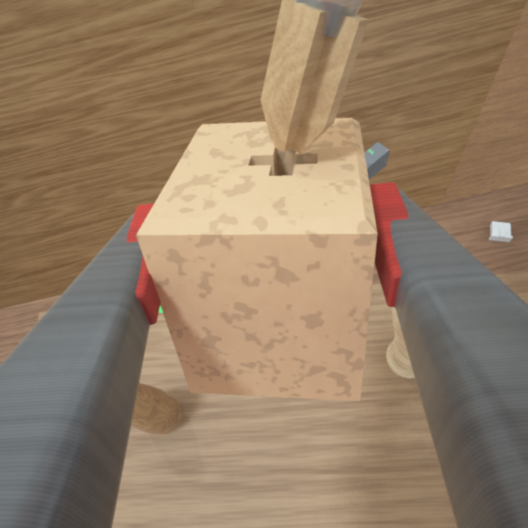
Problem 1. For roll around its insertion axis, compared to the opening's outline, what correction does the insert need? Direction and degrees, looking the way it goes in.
Counterclockwise 25°
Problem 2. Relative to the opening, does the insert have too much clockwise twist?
Yes.
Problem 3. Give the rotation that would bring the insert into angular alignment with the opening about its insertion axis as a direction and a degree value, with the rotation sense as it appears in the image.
anticlockwise 25 deg
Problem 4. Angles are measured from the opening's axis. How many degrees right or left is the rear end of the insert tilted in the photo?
18° right.
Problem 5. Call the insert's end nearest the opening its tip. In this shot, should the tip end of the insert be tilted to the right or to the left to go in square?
It should be tilted to the right.
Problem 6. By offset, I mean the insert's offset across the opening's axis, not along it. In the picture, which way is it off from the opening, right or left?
right
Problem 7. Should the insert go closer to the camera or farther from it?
Farther
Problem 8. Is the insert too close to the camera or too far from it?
Too close
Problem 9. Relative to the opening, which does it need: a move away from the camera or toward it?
away
